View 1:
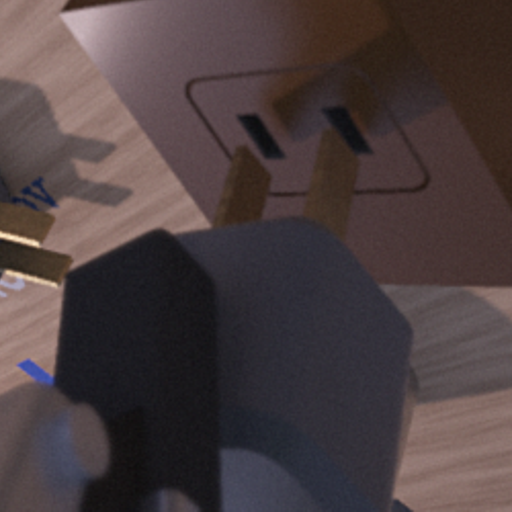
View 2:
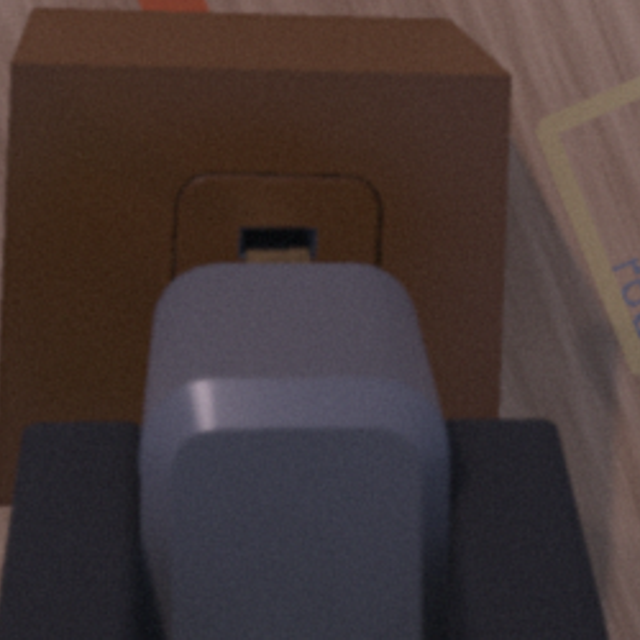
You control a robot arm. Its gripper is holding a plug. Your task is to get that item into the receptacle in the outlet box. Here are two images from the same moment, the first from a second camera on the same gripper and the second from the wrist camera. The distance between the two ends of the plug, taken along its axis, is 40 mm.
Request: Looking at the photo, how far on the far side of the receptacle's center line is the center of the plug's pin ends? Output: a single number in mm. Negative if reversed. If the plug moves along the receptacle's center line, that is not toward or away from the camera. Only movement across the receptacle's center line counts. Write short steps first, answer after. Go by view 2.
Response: View 2: tip at (277, 315), receptacle at (275, 304)
View 1: tip at (297, 151), receptacle at (303, 134)
Let g be the gap along the axis, d the offset away from view 2's camera, and s the offset to the right in view 2
s ≈ 0.0 mm
In view 2 it looks 1.1 mm out along the axis: 0.38 g + 0.92 d = 1.1
In view 1 it looks 2.1 mm out along the axis: 0.81 g - 0.49 d - 0.31 s = 2.1
Solving: g = 2.7 mm, d = 0.1 mm
So: 0.1
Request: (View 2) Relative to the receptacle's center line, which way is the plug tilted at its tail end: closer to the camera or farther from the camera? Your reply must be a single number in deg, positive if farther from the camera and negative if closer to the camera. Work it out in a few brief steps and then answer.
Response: Tip at (277, 315)
30 mm back along its center line: (290, 499)
If it were straight, that would be at (313, 467)
The difference has a component of 25.4 px farther from the camera
At about 12.25 px/mm, that's 25.4 / 12.25 = 2.1 mm
Its tail end leans asin(2.1 / 30) = 4° that way, so its tip points closer to the camera
So: 4
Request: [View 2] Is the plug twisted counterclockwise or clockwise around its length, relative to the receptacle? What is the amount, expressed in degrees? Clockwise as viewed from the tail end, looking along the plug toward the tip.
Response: Counterclockwise, 3°
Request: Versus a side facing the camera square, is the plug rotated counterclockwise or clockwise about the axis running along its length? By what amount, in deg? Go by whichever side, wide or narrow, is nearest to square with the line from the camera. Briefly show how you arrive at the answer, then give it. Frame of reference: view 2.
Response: Across its tip, its midline runs from (247, 315) to (308, 315)
Square to the camera, that would run from (247, 317) to (308, 313)
So it's rolled about 3° clockwise
So: Clockwise, 3°
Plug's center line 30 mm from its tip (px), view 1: (236, 394)
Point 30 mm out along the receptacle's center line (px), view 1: (214, 358)
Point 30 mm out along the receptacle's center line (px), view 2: (310, 449)
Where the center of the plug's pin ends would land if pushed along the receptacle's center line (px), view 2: (275, 305)
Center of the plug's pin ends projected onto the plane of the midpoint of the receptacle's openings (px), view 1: (304, 134)
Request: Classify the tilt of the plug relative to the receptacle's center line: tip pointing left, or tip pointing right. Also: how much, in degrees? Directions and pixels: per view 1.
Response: Left, 6°
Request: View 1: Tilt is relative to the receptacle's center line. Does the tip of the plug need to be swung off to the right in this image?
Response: Yes.
